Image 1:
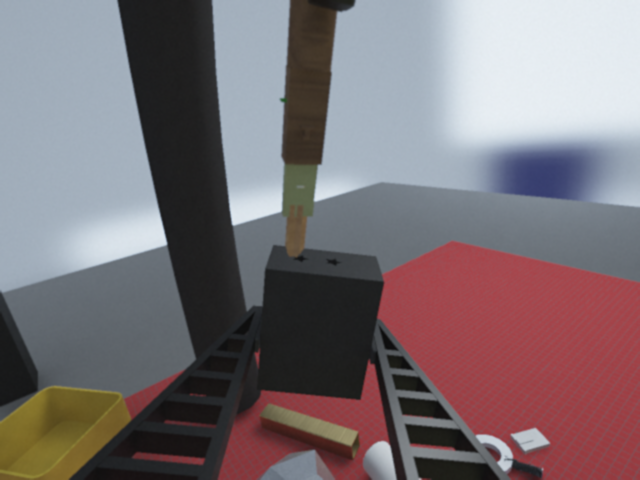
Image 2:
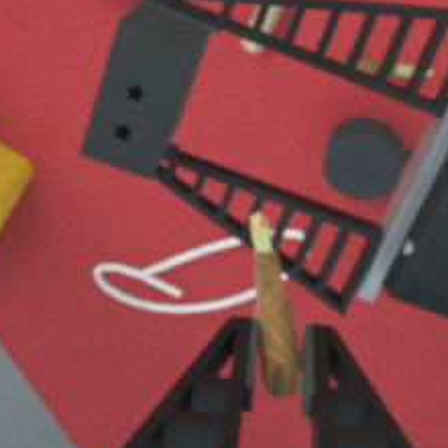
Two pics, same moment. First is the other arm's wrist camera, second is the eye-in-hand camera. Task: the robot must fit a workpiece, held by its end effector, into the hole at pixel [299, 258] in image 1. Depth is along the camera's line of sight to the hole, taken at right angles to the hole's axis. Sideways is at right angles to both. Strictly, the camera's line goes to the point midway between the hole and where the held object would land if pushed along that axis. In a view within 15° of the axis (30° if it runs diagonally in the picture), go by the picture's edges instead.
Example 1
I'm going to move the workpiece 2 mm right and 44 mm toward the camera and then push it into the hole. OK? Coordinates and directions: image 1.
Not yet. That move goes the wrong way. Swing the workpiece's back end 9° away from the camera, pivoting on its tip. Turn it 16° clockwise, as seen from its back end. Shift the workpiece 2 mm right and 44 mm away from the camera. Then guide it straight in.
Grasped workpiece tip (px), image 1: (293,254)
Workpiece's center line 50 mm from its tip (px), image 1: (312,23)
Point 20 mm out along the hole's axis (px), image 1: (305,208)
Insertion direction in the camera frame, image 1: [-0.11, 0.92, 0.37]
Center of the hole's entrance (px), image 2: (123,133)
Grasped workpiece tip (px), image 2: (257,216)
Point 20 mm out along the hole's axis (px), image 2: (105,158)
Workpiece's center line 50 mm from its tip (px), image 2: (275,331)
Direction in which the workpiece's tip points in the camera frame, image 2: [-0.13, -0.45, 0.88]
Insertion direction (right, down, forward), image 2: [0.01, -0.40, 0.92]
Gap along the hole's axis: 21 mm
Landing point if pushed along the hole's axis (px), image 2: (262,186)
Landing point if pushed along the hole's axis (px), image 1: (286,324)

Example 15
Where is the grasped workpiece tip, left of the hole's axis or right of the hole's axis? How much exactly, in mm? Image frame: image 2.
Right, 44 mm

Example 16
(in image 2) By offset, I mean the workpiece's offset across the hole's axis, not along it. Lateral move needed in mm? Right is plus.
-44 mm
